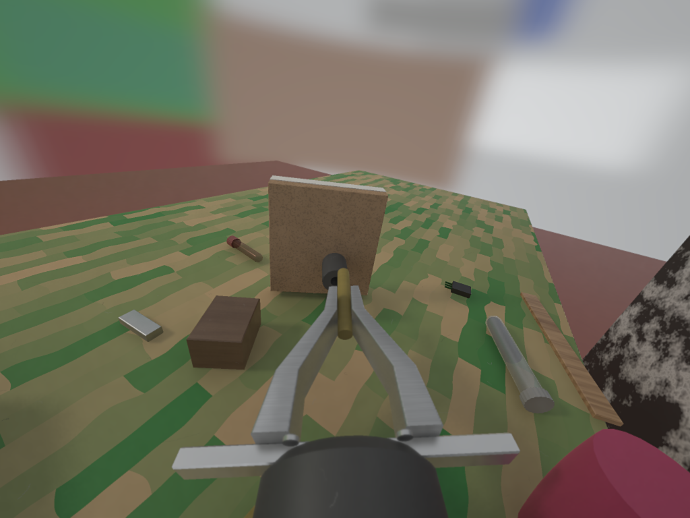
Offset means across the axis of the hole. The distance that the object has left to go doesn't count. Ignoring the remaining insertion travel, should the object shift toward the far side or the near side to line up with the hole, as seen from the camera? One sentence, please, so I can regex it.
It should shift toward the far side.
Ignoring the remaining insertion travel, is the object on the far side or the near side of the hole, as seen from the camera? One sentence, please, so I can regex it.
It is on the near side.
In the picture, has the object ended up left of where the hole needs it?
No
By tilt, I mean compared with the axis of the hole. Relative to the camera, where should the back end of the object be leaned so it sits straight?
Toward the camera
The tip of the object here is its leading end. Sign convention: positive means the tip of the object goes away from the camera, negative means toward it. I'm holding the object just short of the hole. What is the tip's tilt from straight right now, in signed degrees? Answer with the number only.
-3
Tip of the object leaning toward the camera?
Yes
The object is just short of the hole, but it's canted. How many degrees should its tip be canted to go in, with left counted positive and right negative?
+4°
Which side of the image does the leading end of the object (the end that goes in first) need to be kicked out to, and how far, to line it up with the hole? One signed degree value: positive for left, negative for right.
4°
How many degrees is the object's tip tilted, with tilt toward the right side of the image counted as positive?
4°
